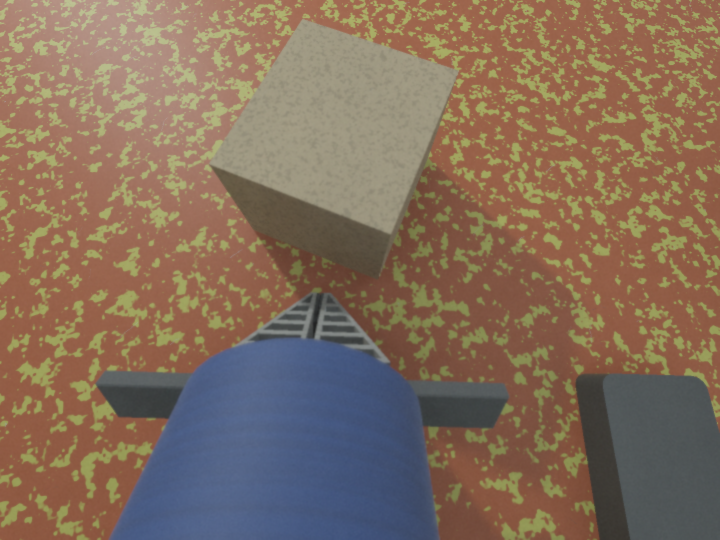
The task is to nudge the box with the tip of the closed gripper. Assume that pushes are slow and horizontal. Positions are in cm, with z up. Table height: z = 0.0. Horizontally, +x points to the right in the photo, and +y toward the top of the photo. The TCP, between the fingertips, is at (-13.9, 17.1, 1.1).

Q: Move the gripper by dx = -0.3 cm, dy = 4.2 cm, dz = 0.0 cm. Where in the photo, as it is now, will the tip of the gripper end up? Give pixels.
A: (317, 222)

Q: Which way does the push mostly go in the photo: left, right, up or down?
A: up

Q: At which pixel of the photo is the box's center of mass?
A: (343, 160)

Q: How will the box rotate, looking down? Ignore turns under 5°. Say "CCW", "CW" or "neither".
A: CW
